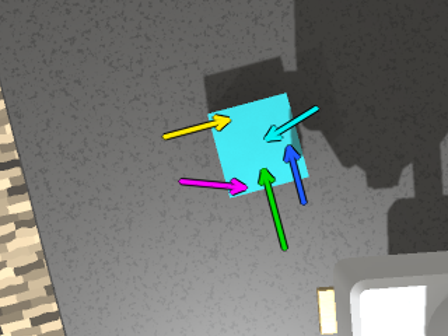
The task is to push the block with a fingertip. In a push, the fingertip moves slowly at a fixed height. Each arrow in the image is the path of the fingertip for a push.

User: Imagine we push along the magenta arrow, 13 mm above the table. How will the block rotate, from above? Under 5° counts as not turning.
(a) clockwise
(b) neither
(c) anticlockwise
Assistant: c

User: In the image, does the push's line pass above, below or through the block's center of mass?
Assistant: Below it

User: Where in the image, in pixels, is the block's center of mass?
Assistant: [256, 144]

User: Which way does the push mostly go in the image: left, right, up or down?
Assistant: right

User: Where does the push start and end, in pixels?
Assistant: From [181, 181] to [244, 187]
